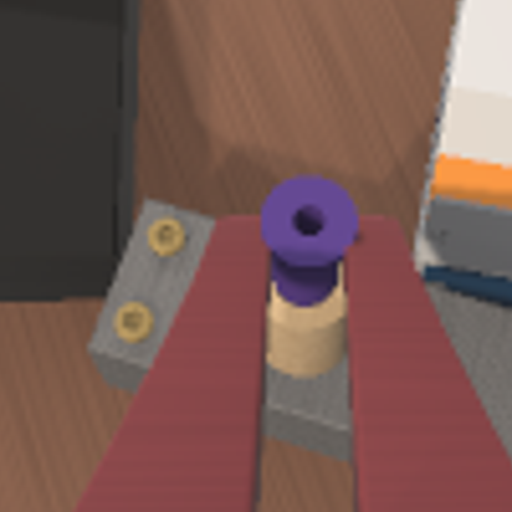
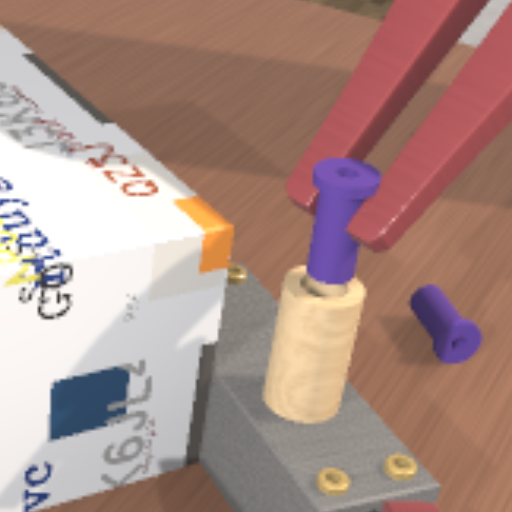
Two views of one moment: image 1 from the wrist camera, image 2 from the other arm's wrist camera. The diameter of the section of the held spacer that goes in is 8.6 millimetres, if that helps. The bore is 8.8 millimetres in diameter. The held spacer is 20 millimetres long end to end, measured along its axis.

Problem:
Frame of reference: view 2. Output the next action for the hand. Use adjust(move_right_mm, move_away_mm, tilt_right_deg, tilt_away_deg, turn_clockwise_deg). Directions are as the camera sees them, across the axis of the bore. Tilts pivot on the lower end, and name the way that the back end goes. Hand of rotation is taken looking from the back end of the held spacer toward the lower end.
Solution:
adjust(-0.5, -0.6, 2, 0, 0)
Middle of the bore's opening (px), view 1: (305, 275)
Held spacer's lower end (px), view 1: (305, 274)
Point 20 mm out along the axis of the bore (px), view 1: (305, 224)
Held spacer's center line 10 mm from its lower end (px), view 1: (307, 248)
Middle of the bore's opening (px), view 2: (324, 285)
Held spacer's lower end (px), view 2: (330, 272)
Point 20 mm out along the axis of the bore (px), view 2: (345, 186)
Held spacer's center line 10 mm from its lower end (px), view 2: (338, 223)
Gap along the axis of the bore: 0.3 cm
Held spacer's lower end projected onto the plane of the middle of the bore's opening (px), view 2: (327, 284)
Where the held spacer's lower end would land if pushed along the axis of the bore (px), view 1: (304, 280)
